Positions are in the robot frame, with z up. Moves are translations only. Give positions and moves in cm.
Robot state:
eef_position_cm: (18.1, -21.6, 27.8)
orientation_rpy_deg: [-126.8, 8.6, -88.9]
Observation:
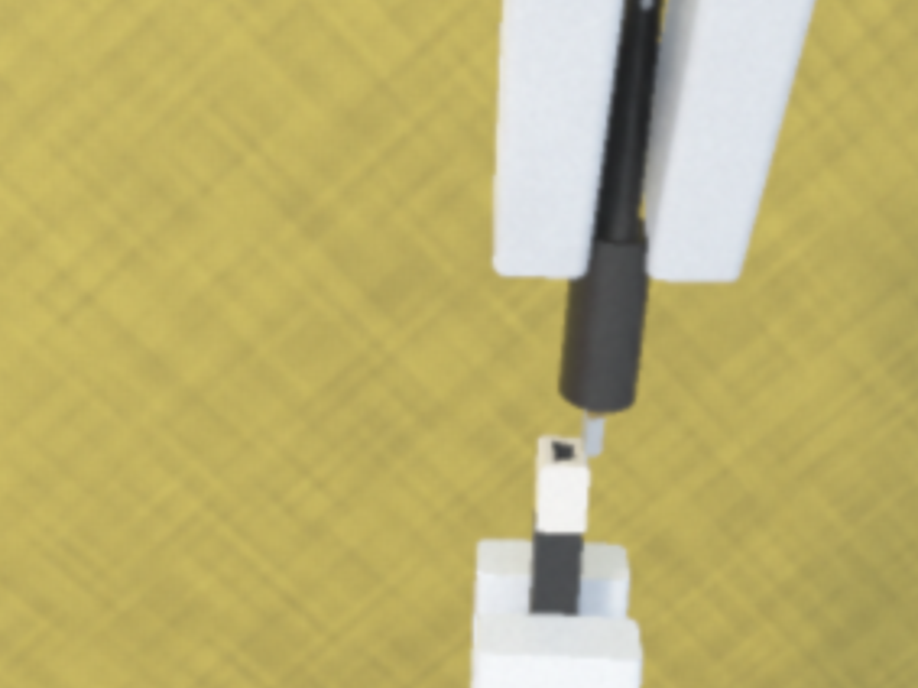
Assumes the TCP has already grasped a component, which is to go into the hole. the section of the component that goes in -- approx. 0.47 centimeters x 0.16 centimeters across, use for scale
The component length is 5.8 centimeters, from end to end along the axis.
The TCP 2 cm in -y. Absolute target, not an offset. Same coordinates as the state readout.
(18.1, -23.6, 27.8)
